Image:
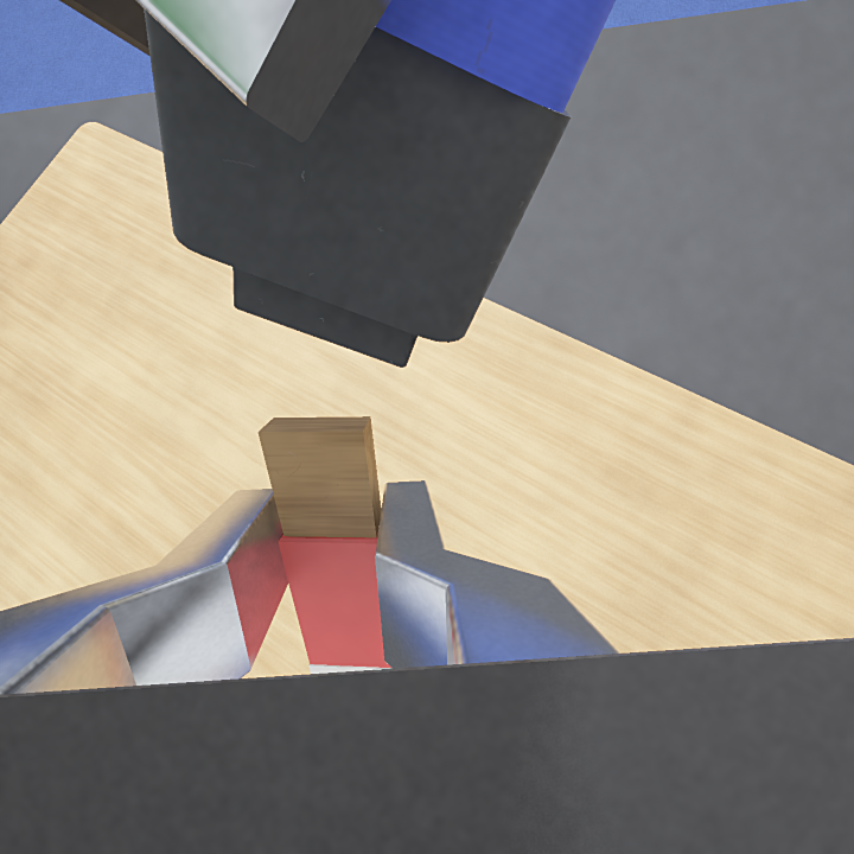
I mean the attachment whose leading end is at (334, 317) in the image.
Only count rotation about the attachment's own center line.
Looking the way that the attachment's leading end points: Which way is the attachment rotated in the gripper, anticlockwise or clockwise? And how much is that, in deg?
Anticlockwise, 4.3 degrees
